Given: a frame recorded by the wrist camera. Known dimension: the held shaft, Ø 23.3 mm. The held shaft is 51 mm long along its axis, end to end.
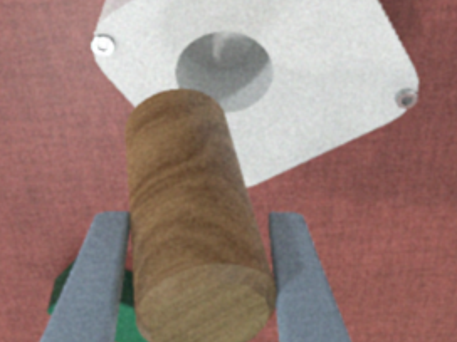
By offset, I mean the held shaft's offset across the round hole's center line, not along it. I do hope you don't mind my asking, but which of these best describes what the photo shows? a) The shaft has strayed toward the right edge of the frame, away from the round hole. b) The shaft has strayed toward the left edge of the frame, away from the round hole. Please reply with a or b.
b
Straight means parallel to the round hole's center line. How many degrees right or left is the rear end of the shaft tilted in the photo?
9° right.
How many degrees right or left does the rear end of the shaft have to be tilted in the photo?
9° left.
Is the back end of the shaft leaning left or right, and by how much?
Right, 9°
